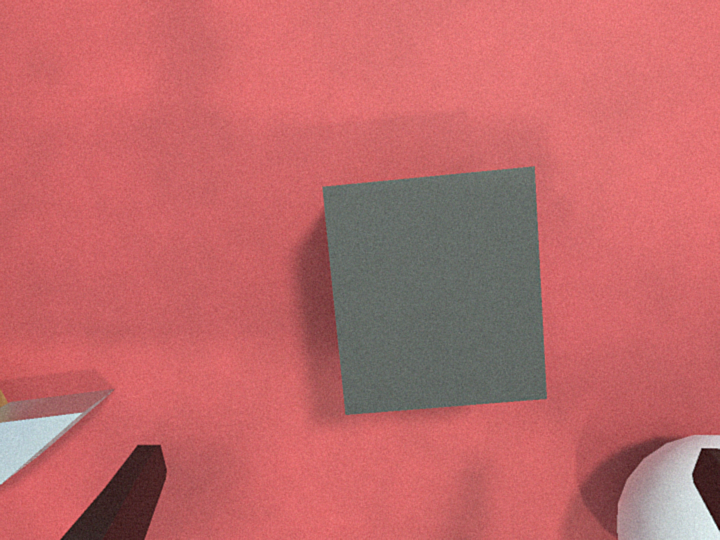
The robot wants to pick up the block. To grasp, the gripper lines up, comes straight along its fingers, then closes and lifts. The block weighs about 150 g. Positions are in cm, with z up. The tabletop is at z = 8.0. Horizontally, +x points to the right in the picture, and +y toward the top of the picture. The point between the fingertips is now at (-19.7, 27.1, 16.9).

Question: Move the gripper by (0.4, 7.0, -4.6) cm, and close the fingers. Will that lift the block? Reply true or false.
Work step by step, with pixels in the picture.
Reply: Open fingertips: (233, 130) and (630, 126)
Their height above the table: 4.3 cm
Way in: clear.
Between the pads: nothing. They close 0.3 cm to the side of it.
Answer: false

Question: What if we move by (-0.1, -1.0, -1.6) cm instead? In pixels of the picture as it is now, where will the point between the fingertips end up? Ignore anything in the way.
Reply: (415, 467)
